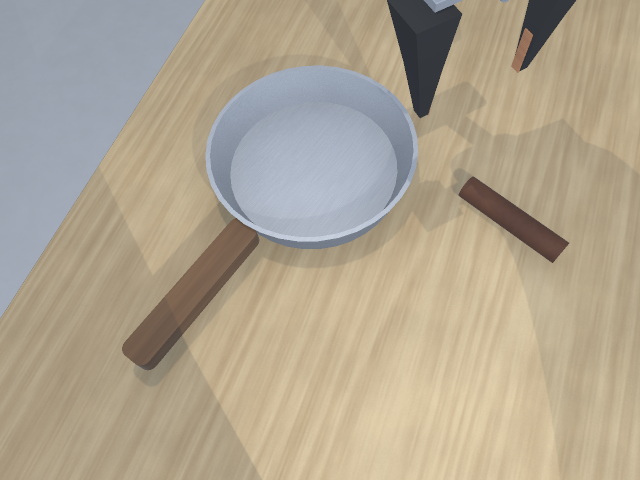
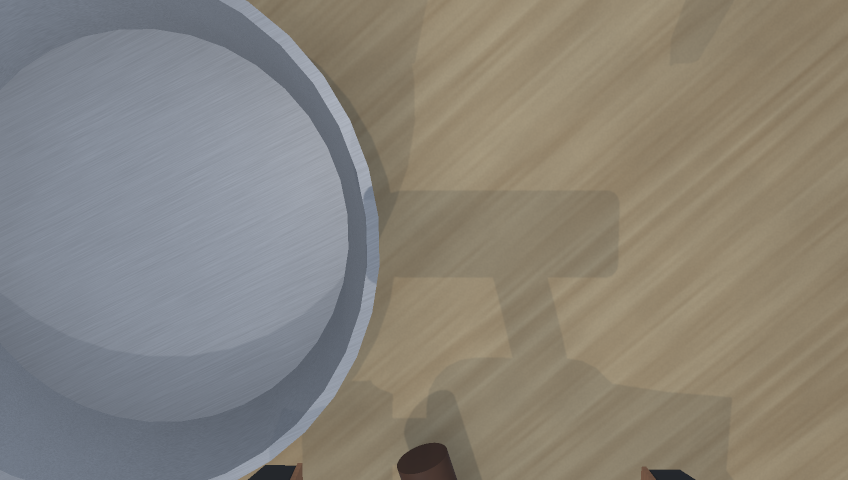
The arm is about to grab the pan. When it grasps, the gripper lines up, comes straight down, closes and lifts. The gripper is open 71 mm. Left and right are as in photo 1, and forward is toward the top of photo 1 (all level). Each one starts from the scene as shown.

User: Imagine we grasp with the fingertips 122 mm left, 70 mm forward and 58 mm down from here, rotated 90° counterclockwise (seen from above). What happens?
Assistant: It swings in the fingers, since they grip too far from its center of mass.

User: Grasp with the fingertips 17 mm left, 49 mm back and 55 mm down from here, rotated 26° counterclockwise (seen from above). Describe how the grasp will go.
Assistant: The fingers miss it, and close on air.

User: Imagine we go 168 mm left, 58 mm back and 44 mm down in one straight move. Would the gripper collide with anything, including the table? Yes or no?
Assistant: No

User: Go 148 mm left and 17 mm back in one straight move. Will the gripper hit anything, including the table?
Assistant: No.

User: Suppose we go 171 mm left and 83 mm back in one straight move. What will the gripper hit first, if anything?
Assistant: Nothing
